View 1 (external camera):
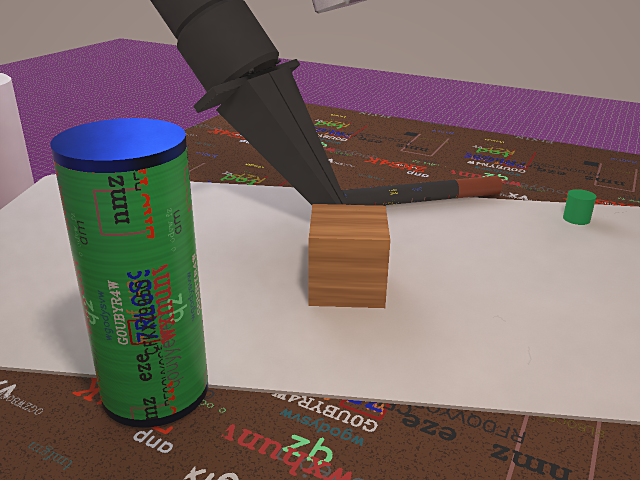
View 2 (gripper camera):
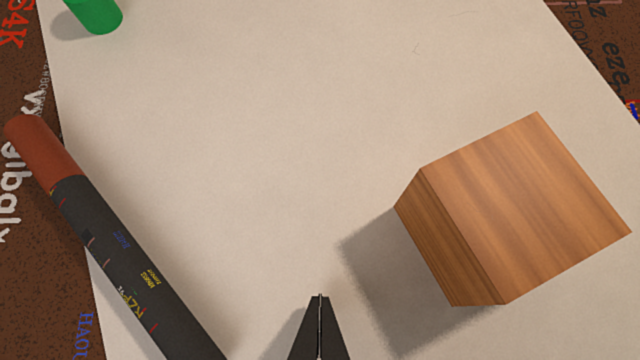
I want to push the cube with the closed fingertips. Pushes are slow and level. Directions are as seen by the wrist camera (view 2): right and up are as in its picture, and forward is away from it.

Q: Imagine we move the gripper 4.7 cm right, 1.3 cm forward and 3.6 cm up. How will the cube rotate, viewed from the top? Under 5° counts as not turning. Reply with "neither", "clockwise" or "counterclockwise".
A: clockwise
